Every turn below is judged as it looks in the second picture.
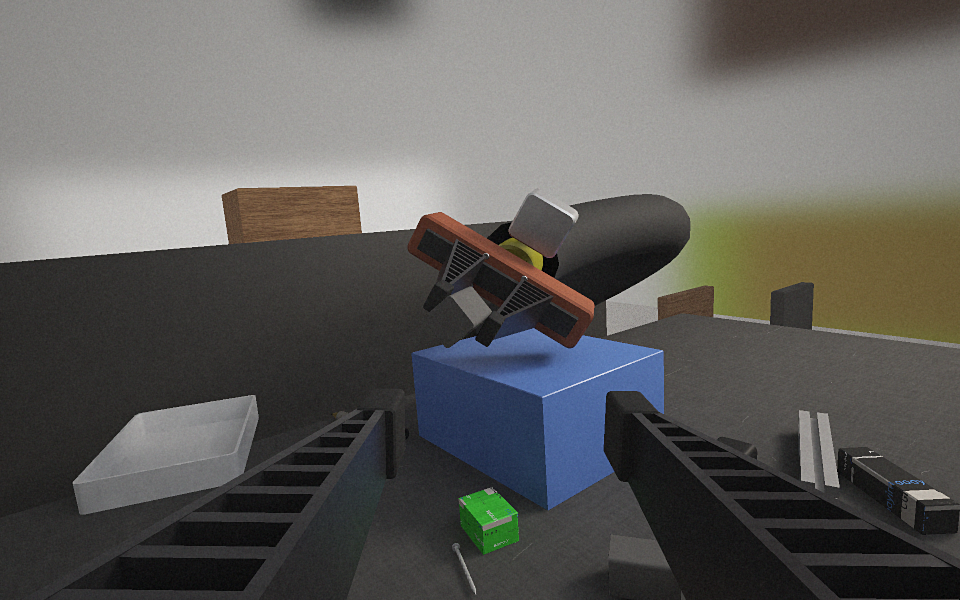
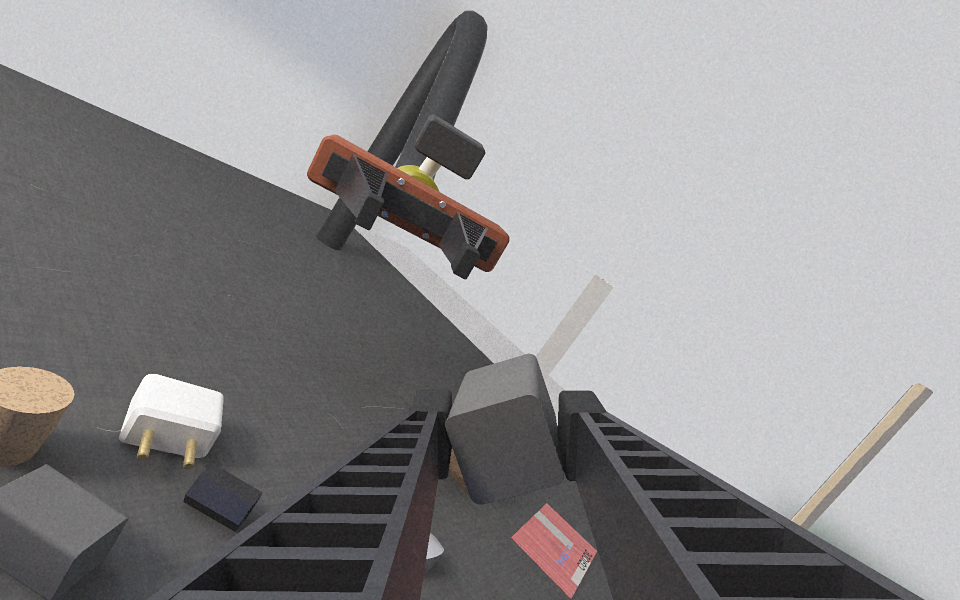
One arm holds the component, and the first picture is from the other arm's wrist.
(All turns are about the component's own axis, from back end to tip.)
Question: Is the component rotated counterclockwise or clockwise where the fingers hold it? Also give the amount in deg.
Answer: 19 deg counterclockwise

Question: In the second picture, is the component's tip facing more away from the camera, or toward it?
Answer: Away

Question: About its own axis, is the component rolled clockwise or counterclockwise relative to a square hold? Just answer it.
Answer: Counterclockwise
